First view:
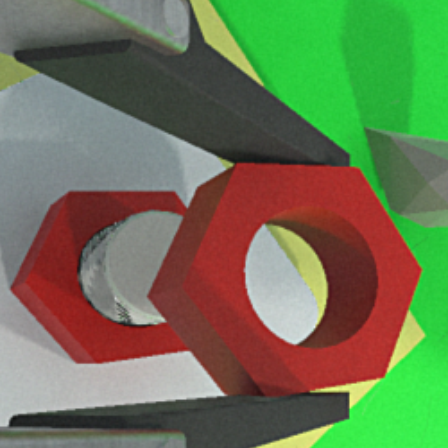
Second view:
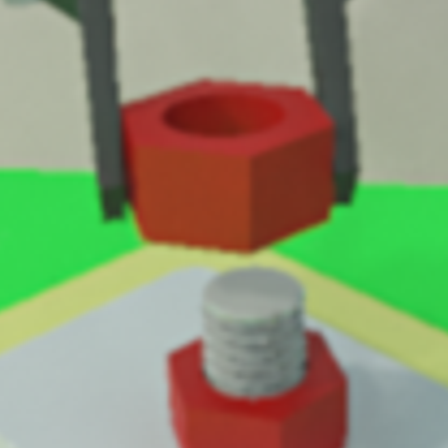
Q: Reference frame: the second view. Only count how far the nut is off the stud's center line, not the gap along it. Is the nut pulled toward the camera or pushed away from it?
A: pulled

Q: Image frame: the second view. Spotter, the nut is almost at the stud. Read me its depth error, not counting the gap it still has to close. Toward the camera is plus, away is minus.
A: +11.3 mm

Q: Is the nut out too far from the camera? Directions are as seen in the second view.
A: No

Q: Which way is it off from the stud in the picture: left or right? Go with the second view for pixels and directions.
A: Left

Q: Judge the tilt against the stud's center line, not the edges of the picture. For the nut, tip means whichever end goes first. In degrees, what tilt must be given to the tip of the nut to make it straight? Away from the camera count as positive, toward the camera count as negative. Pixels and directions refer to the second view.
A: +2°
